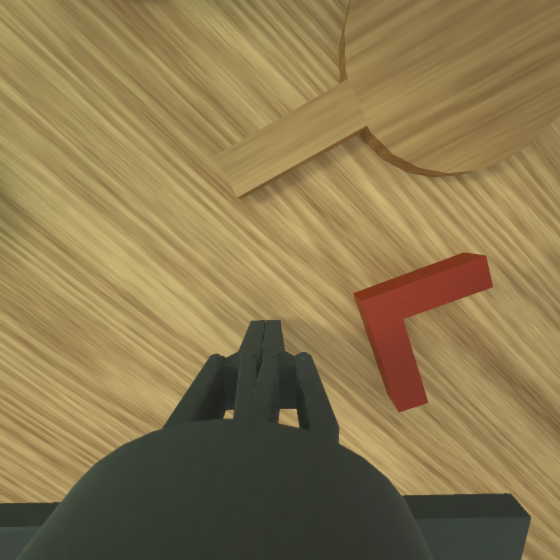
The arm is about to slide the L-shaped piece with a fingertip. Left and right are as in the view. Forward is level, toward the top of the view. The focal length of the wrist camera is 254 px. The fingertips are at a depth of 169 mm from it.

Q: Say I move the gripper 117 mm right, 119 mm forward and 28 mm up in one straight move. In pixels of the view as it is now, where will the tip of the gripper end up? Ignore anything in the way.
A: (513, 120)

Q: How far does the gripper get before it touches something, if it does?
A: All the way
